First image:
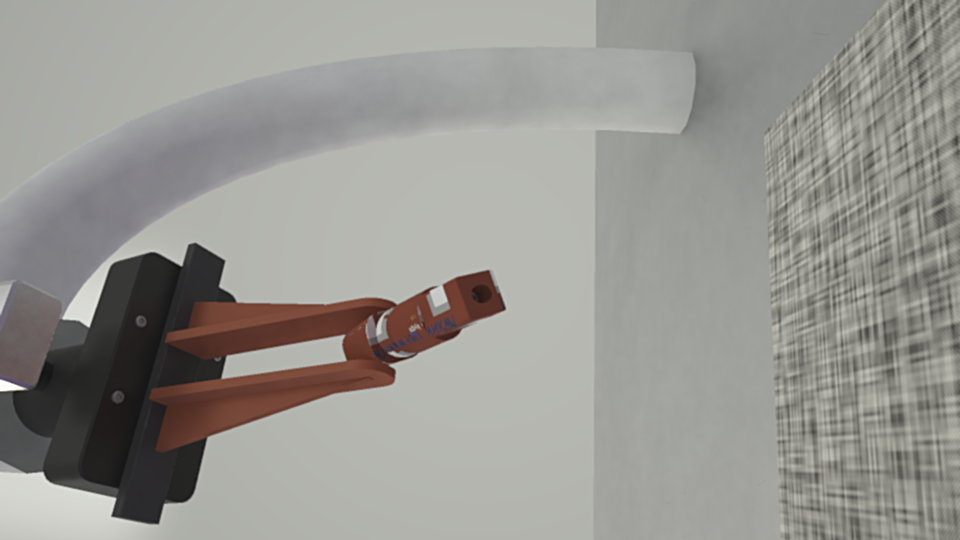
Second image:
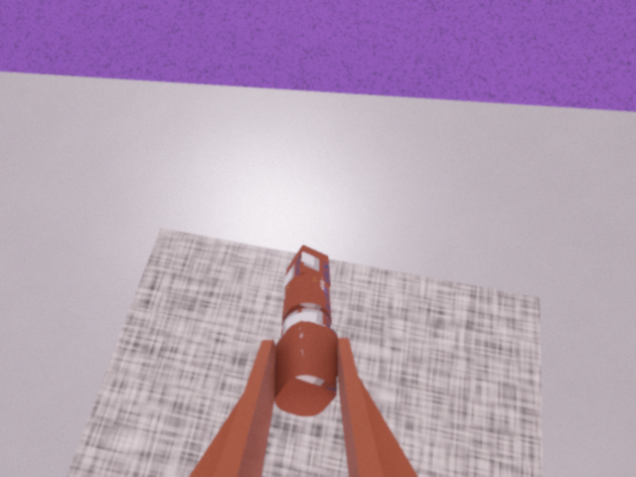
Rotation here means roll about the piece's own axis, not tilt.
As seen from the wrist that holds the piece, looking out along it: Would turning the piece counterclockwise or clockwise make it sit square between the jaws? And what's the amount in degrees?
counterclockwise, 30°
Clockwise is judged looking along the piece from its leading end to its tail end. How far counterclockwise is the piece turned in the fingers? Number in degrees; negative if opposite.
+30
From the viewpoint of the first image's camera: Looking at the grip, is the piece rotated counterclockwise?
yes
